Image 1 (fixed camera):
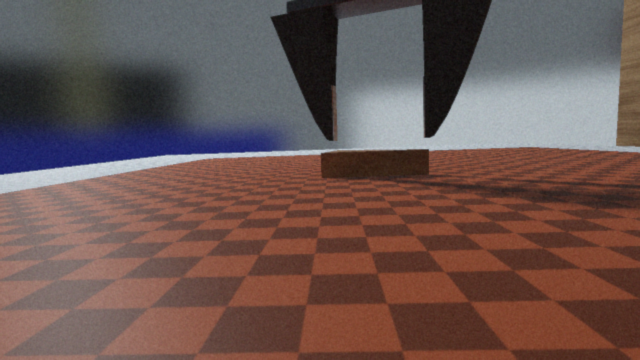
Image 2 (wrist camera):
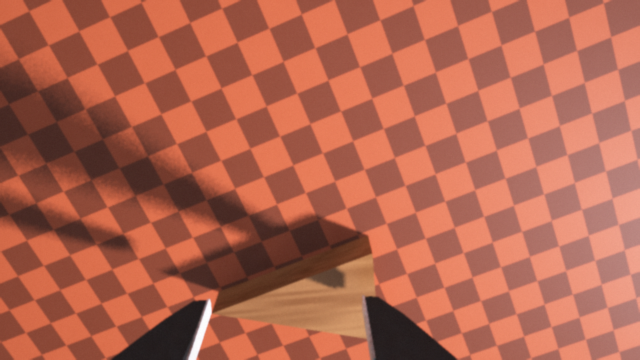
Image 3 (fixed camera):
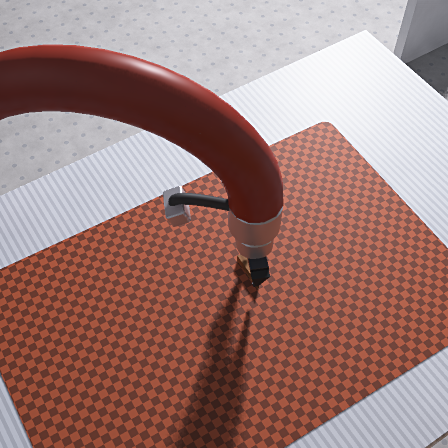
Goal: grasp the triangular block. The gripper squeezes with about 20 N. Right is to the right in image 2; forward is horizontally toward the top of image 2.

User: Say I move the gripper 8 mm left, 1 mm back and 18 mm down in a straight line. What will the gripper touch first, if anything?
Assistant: The triangular block
